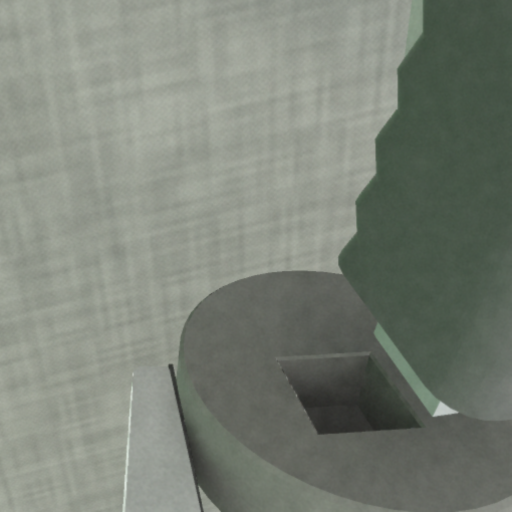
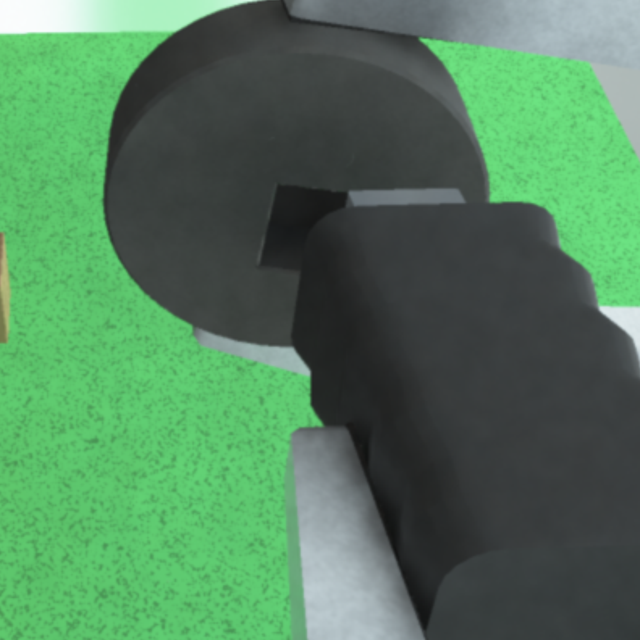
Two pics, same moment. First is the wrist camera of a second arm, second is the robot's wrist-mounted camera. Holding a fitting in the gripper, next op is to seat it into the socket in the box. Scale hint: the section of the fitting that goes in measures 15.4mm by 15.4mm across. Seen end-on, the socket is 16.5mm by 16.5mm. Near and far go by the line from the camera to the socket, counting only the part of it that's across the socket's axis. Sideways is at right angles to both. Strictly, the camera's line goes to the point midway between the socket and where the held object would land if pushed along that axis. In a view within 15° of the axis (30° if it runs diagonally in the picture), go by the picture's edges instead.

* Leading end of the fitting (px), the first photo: [447, 368]
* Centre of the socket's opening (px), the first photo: [346, 390]
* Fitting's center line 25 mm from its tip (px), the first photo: [507, 244]
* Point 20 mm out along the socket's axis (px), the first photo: [369, 291]
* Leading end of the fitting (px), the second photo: [393, 229]
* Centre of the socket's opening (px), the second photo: [321, 234]
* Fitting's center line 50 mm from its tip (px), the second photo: [532, 530]
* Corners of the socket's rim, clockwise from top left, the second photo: [277, 185], [386, 199], [363, 281], [258, 267]
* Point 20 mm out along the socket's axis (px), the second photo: [334, 323]
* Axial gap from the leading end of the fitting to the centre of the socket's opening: 10.3 mm
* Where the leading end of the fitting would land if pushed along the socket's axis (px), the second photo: [383, 187]
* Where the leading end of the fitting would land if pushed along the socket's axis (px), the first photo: [431, 419]
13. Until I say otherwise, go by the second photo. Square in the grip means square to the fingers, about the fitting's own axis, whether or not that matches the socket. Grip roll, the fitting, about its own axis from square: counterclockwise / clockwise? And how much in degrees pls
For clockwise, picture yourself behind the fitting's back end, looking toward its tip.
0.0°
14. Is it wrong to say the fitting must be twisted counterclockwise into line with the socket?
Yes
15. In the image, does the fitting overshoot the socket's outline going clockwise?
No.
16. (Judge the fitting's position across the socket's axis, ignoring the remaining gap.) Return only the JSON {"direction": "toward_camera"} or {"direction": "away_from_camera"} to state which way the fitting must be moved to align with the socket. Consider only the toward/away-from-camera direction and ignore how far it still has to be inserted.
{"direction": "away_from_camera"}
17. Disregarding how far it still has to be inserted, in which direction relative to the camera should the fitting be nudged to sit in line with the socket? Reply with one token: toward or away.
away
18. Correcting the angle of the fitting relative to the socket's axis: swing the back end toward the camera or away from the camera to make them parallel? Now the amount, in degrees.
Toward, 3.3°
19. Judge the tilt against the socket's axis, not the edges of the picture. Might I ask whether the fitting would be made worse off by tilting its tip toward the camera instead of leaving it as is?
Yes
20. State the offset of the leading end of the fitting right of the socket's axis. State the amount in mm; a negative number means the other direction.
10.4
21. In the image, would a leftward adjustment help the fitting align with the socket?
Yes
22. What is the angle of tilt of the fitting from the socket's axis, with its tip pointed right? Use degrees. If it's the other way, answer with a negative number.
-8.0
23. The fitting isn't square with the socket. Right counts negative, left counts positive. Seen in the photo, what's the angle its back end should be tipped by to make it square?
8.0°
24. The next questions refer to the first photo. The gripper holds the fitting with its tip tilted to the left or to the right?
The tip is tilted to the left.
